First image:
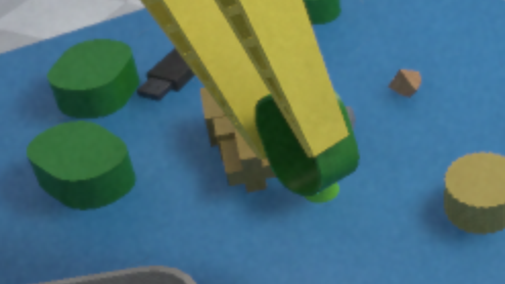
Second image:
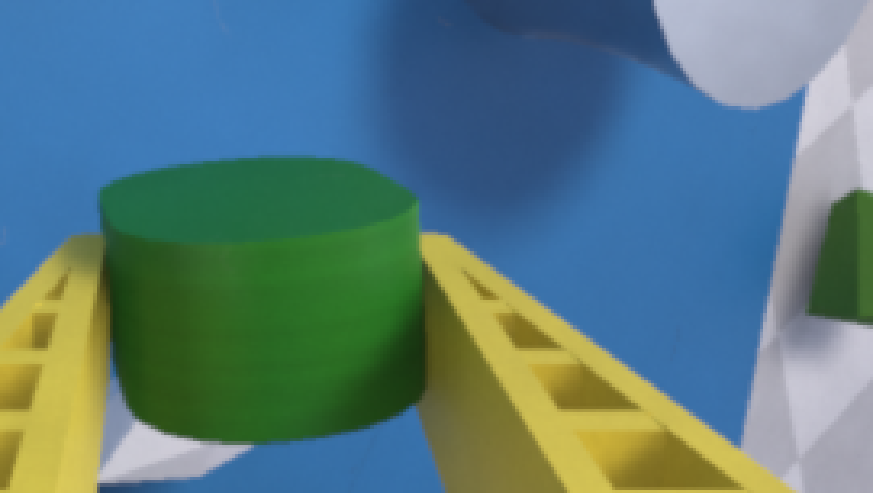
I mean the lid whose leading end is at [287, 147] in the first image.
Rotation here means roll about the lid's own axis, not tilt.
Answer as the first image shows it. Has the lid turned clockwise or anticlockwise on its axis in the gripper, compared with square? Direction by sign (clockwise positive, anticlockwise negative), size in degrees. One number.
8.8

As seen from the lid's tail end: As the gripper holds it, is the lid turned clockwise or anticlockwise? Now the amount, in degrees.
anticlockwise, 8.8 degrees

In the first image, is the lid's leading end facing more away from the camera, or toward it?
toward
